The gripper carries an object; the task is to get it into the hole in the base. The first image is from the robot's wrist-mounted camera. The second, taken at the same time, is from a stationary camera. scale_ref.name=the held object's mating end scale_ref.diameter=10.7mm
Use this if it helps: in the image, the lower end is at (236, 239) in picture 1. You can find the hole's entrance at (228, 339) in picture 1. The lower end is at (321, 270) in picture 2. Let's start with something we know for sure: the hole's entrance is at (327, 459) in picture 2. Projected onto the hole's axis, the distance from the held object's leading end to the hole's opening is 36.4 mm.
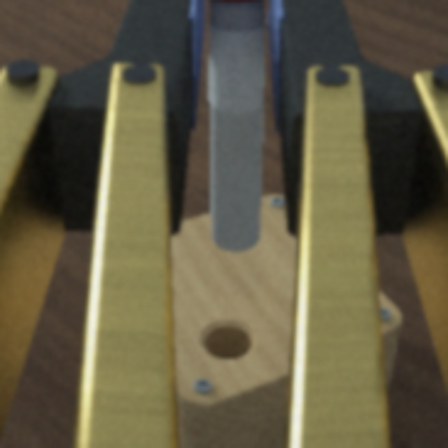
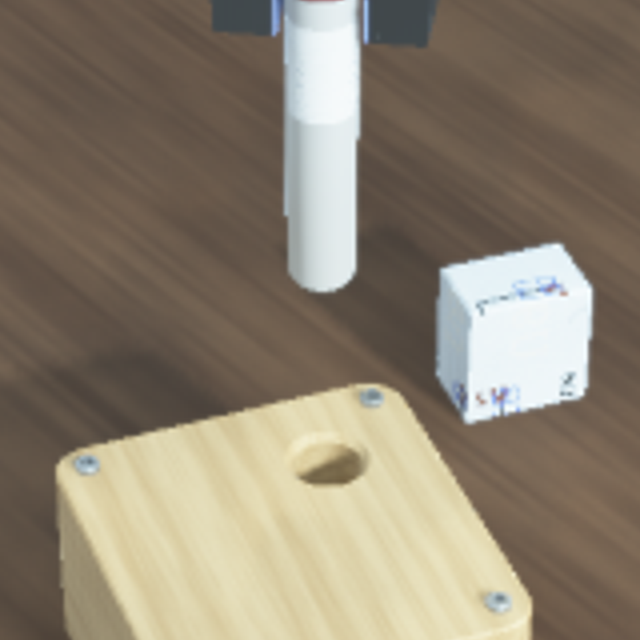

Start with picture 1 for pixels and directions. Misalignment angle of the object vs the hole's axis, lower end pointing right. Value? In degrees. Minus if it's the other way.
0
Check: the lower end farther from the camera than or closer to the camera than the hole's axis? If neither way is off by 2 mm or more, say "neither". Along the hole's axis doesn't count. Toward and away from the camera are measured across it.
Closer
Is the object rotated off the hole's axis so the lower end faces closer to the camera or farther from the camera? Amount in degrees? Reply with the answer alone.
6 degrees closer
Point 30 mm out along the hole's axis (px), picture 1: (228, 252)
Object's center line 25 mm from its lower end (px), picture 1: (236, 141)
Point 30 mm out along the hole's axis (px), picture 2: (329, 313)
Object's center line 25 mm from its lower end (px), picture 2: (321, 148)
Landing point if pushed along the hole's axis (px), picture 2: (320, 448)
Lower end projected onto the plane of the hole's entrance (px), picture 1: (234, 347)
